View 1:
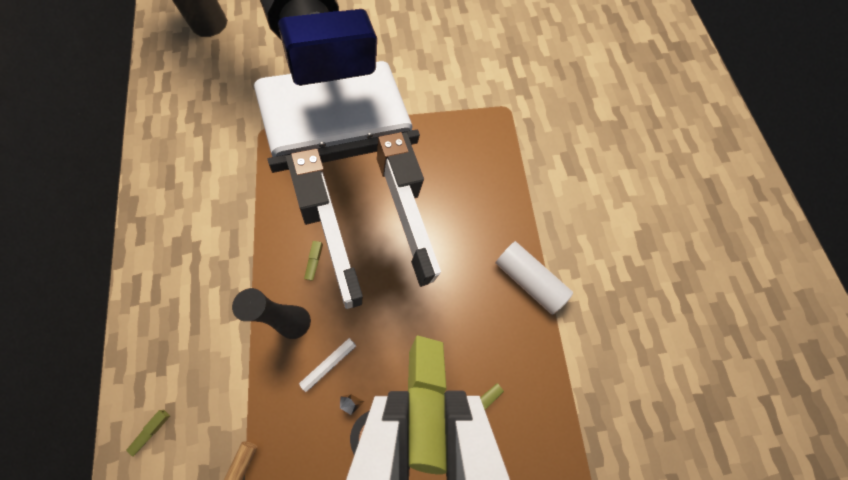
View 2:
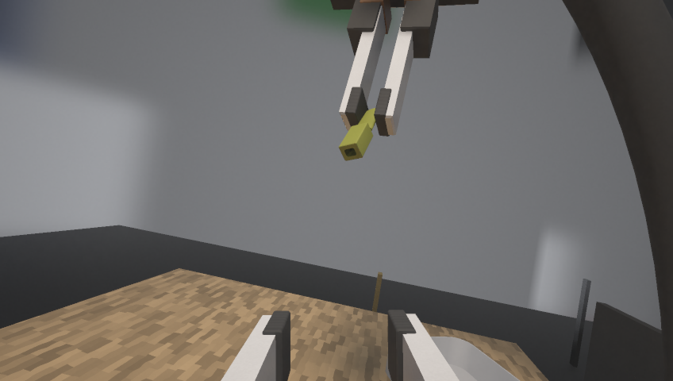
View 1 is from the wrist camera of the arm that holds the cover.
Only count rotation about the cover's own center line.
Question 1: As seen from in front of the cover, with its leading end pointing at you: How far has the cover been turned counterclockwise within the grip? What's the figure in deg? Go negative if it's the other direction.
+20
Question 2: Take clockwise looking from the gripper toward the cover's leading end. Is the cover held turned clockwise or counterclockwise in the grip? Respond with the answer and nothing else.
clockwise
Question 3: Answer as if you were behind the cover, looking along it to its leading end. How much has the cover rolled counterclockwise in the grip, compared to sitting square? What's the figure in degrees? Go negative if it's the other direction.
-20
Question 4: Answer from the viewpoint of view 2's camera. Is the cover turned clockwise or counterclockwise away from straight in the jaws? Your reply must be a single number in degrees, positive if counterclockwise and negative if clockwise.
+20
